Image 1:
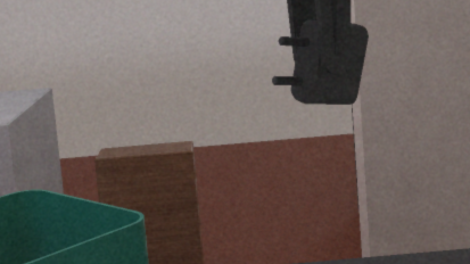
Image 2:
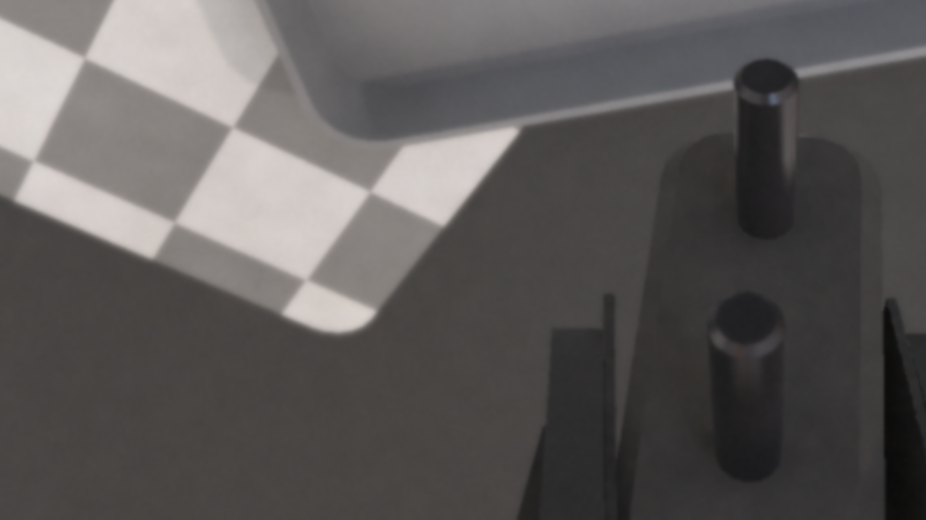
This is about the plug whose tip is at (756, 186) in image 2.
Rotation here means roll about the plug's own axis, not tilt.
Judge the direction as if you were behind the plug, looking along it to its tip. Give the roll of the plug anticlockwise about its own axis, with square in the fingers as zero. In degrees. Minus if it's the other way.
+9
